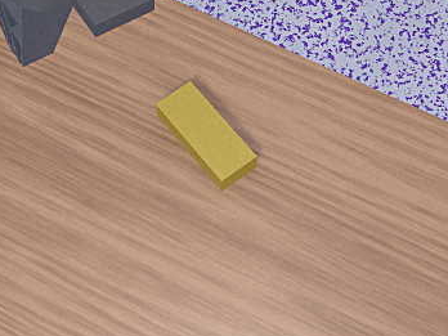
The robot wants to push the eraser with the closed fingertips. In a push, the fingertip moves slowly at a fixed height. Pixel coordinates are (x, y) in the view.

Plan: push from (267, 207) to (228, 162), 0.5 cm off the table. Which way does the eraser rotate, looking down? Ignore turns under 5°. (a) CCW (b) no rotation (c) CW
b
